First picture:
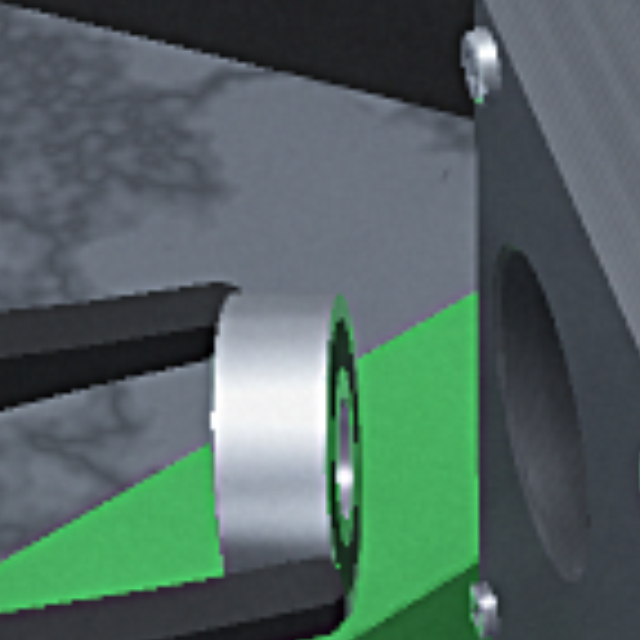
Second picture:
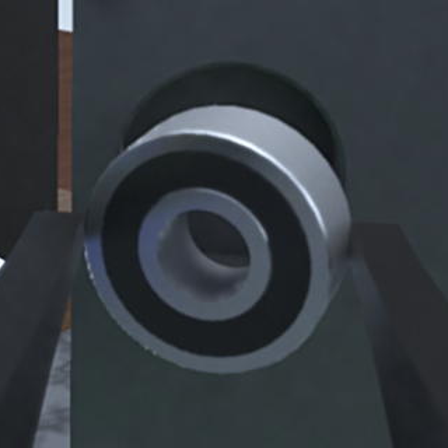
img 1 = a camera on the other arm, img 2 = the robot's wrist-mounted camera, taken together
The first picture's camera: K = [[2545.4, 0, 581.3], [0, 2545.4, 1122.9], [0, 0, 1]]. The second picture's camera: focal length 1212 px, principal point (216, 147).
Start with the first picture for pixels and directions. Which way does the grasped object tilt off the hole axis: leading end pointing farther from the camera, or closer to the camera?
Closer
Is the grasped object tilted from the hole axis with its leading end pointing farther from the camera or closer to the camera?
Closer
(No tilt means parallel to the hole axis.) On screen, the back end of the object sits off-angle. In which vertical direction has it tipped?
Up
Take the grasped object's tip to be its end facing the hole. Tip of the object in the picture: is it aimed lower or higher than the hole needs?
lower
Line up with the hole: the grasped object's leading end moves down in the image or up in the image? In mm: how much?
0 mm
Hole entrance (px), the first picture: (539, 416)
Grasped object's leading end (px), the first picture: (345, 458)
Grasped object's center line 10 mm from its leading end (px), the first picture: (246, 458)
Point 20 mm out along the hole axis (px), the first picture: (348, 456)
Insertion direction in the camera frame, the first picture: [0.95, -0.25, 0.17]
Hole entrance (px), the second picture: (229, 176)
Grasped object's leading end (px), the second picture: (230, 224)
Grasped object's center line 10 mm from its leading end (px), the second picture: (205, 253)
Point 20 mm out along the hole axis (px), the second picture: (230, 222)
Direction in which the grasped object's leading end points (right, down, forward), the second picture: [0.32, -0.30, 0.90]
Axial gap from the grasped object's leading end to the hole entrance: 20 mm
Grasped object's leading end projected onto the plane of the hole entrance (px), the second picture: (229, 177)
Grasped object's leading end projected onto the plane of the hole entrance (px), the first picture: (539, 417)
